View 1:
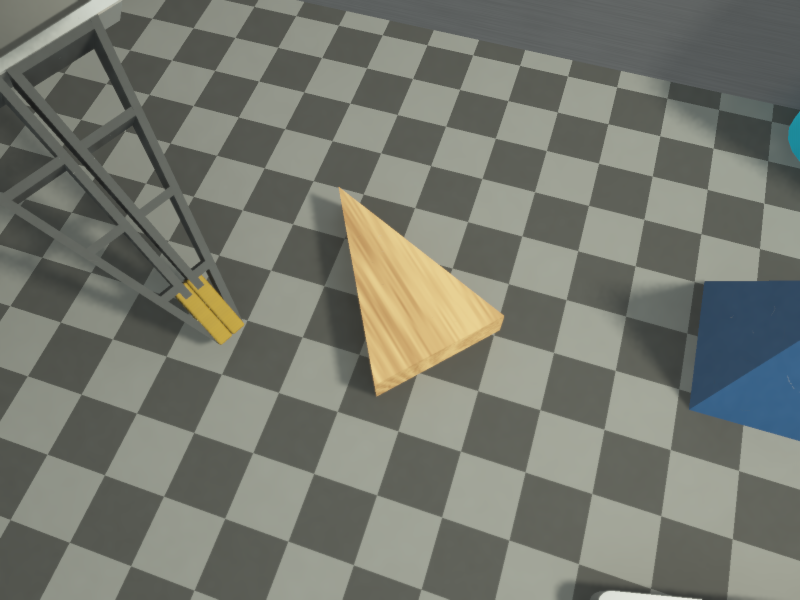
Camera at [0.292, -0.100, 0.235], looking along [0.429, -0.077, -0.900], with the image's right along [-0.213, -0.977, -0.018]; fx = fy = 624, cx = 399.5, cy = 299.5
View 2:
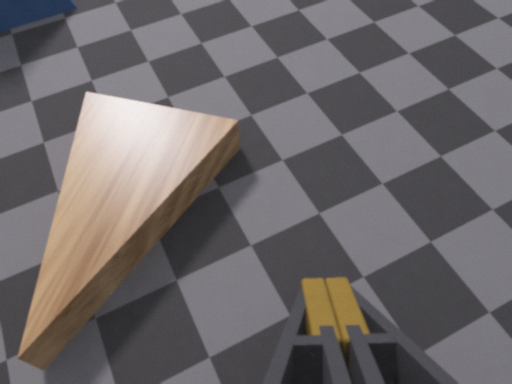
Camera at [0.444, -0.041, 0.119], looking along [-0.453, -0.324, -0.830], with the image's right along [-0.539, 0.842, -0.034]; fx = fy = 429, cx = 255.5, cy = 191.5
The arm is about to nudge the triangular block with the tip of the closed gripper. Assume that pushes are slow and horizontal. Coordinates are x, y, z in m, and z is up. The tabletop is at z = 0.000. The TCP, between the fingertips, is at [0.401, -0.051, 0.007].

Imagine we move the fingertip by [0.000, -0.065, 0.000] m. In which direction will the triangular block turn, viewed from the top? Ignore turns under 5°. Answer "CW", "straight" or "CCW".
straight

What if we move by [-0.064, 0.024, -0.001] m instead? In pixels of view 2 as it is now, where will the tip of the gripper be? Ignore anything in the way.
[482, 170]

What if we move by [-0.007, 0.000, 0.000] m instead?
[335, 276]
